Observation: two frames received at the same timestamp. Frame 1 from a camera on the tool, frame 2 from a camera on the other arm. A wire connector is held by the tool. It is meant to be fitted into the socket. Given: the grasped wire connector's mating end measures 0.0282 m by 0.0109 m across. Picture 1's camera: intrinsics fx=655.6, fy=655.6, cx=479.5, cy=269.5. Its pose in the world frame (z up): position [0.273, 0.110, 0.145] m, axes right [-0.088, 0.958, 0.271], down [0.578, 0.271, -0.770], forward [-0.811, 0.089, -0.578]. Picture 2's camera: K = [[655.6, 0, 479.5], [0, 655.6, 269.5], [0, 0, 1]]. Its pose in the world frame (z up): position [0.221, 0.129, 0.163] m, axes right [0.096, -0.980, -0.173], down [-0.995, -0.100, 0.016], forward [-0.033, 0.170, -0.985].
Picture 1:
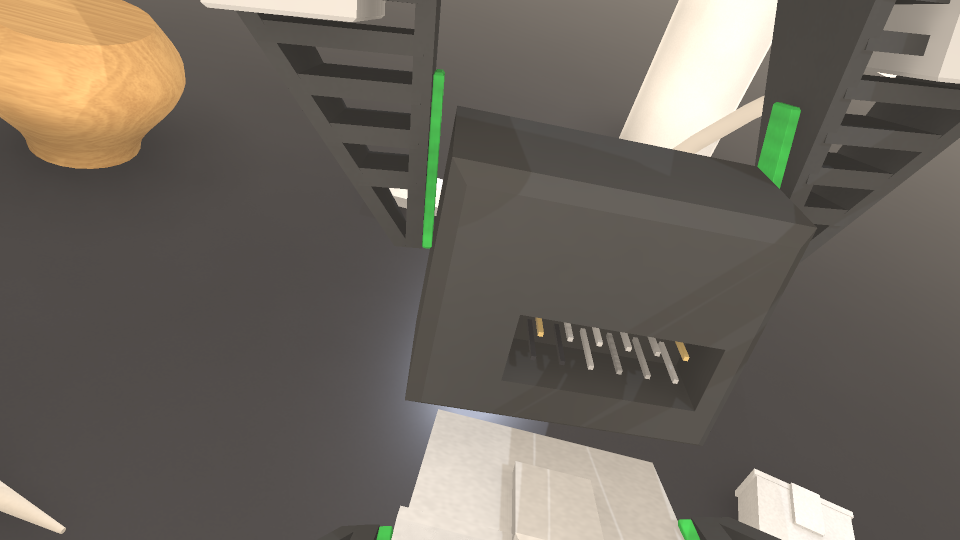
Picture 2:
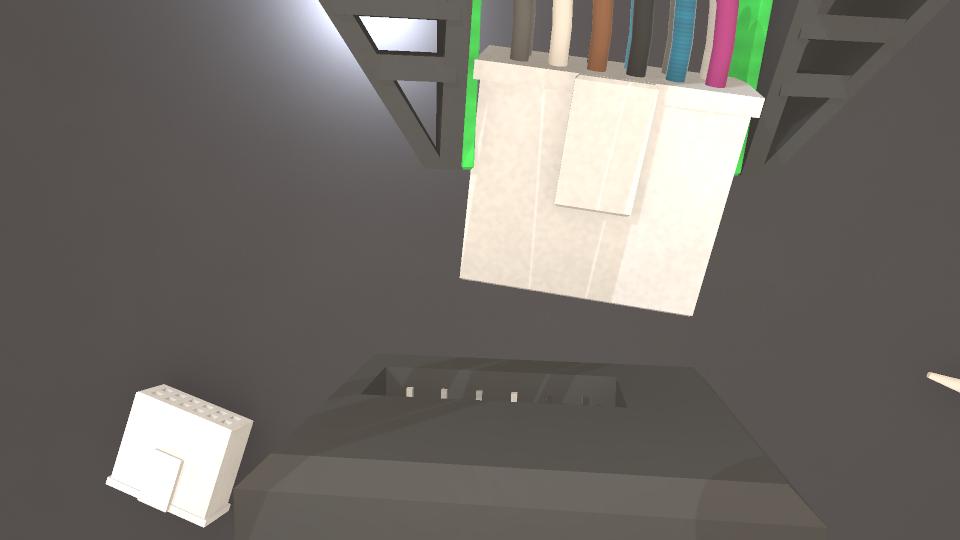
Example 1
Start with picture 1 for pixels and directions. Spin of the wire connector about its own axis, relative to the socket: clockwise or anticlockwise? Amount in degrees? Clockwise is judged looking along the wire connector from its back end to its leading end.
clockwise, 1 degree
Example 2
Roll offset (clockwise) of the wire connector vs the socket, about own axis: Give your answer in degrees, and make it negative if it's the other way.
1
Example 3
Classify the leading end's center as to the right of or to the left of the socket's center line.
left
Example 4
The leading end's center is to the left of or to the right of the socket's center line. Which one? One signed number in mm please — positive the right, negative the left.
-12.6
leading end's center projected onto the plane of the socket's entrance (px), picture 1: (528, 412)
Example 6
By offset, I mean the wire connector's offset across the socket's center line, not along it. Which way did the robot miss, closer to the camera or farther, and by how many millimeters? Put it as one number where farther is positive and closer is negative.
+6.3 mm
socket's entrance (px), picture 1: (611, 365)
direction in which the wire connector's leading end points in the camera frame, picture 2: [-0.11, 0.89, 0.45]
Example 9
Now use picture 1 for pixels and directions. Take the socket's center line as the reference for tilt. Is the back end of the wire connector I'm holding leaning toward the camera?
Yes.
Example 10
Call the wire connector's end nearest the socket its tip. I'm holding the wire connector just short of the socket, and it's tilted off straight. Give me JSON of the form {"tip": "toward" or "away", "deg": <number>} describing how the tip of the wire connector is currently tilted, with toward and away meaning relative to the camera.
{"tip": "away", "deg": 20}
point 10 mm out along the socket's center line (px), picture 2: (497, 299)
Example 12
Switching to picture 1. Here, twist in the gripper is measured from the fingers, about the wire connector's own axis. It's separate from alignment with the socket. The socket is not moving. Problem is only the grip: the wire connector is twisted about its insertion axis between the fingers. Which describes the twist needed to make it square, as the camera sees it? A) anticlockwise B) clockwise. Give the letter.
A
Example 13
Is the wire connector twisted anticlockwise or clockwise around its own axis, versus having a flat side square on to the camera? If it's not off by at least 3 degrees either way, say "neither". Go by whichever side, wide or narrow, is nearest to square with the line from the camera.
clockwise
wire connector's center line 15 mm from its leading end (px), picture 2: (596, 166)
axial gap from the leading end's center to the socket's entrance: 11.3 mm
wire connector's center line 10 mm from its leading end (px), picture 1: (536, 515)
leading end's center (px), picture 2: (574, 278)
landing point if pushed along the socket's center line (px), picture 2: (571, 364)
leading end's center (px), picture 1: (534, 472)
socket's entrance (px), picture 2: (495, 385)
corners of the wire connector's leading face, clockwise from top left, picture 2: (473, 244), (680, 277), (691, 318), (459, 279)
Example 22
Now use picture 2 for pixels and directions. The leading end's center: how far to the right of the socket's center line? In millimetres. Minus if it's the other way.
9.2
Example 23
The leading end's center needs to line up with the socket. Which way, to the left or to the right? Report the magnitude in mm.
left, 9.2 mm
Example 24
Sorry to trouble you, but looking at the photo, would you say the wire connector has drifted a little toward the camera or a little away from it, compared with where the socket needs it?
away
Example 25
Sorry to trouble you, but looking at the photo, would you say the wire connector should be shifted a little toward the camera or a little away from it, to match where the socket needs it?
toward
